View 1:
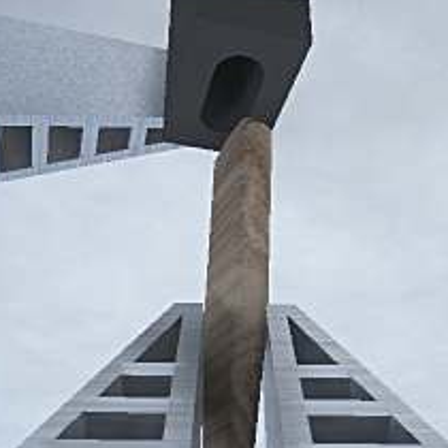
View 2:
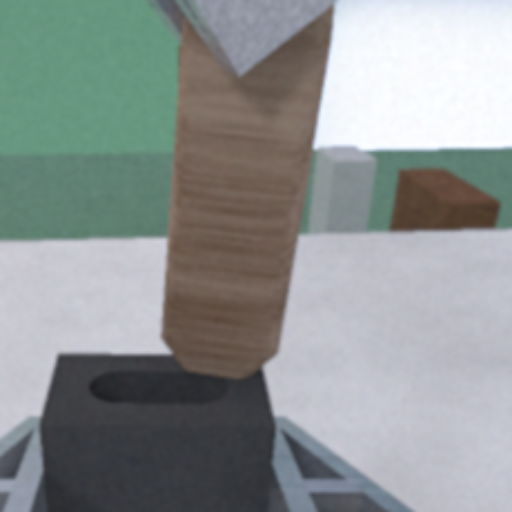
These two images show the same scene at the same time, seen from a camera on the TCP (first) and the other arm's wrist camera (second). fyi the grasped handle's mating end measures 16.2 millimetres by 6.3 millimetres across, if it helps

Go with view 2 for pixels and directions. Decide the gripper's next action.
Tilt the grasped handle's rear end 3 deg to the left, pivoting on its leading end. Turn it 11 deg anticlockwise, as seen from its rear end. Shift the grasped handle 0.0078 m to the left and 0.0048 m toward the viewer. Then push it straight in.
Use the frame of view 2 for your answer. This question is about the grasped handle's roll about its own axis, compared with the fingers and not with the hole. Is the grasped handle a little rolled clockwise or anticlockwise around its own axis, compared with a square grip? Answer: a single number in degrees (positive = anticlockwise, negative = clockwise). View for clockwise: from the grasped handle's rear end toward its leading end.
-26
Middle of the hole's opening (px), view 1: (231, 96)
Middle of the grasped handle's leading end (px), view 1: (243, 133)
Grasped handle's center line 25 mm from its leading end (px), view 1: (237, 246)
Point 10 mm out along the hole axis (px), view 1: (231, 139)
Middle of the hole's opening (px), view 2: (158, 386)
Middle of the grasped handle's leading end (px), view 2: (216, 368)
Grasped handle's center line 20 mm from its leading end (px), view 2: (233, 228)
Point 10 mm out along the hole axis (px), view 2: (158, 318)
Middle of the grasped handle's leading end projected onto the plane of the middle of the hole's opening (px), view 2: (216, 371)
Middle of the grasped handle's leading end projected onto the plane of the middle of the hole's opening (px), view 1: (243, 131)
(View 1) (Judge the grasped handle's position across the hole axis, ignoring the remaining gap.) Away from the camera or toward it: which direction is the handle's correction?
Toward the camera.
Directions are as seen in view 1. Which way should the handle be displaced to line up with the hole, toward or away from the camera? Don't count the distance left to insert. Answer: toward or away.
toward
